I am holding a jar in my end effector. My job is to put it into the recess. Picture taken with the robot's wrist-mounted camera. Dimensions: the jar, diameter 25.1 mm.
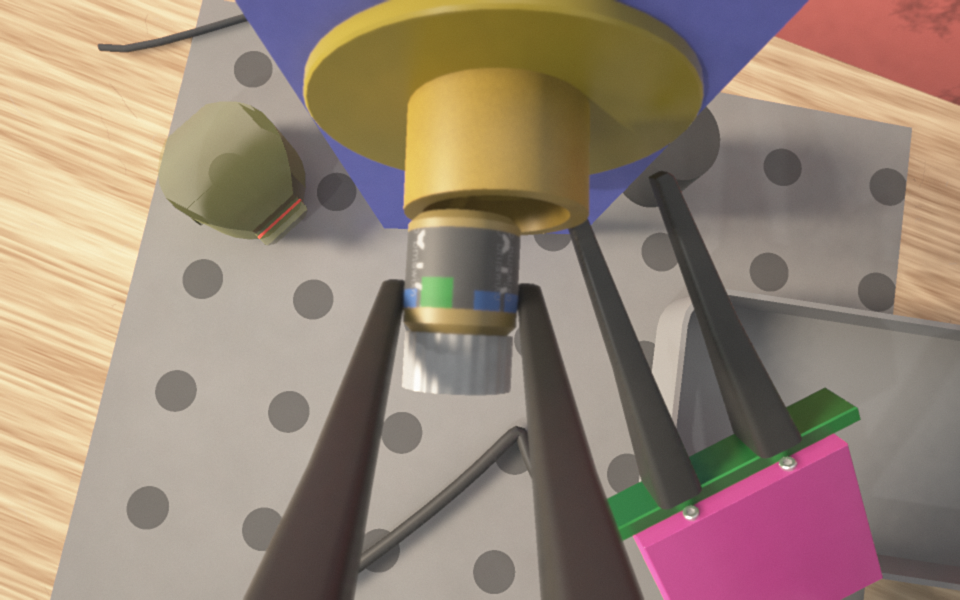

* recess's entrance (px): (495, 216)
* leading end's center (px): (465, 219)
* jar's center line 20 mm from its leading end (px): (460, 308)
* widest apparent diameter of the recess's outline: 148 px
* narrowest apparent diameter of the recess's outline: 37 px
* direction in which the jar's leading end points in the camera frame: [0.05, -1.00, 0.05]
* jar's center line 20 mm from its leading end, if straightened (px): (462, 308)
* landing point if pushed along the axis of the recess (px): (465, 206)

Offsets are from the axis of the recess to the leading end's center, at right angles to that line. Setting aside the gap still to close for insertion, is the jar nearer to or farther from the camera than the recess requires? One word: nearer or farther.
nearer

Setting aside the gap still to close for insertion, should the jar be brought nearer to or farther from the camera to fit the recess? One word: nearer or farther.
farther

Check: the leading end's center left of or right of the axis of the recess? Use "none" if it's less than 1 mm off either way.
left

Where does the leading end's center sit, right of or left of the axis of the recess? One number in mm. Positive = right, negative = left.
-7

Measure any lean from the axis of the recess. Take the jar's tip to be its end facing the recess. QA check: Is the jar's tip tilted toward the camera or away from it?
The tip is tilted 3° toward the camera.

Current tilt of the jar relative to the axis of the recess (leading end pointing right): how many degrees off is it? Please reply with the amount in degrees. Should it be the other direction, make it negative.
1
